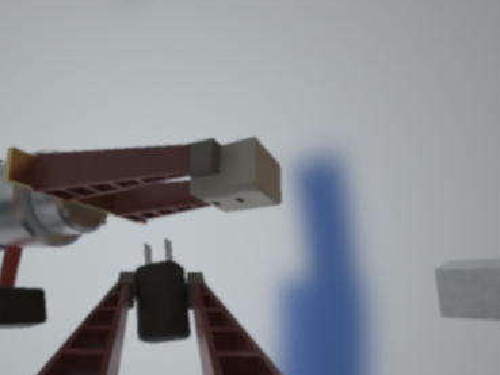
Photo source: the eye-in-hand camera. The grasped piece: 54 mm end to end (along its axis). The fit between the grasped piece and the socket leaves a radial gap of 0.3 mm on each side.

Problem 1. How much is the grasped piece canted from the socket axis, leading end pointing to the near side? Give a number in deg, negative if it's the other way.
-14
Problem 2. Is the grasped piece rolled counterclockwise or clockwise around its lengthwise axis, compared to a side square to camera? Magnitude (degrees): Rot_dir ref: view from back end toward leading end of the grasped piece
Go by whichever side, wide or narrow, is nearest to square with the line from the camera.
Counterclockwise, 24°
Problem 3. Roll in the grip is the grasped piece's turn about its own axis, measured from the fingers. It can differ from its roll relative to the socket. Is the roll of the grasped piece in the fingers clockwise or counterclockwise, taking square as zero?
Counterclockwise
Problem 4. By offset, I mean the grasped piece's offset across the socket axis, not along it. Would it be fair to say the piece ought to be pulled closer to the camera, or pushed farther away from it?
pulled
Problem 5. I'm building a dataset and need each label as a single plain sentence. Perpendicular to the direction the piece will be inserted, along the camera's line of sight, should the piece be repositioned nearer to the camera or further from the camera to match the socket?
It should be repositioned nearer to the camera.
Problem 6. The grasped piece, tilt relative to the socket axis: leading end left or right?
Left
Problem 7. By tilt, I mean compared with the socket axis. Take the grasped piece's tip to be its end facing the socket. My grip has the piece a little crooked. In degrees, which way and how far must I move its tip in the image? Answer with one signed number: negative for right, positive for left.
-7°
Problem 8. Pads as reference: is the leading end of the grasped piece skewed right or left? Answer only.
Left
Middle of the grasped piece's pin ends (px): [157, 242]
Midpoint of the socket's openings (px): [228, 202]
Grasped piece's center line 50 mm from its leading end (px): [164, 332]
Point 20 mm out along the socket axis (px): [228, 240]
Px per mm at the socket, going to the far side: 0.6
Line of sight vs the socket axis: 74°
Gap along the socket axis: 18.5 mm
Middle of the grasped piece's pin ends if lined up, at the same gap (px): [228, 237]
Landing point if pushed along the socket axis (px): [158, 210]
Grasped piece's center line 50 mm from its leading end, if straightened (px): [154, 332]
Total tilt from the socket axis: 15°
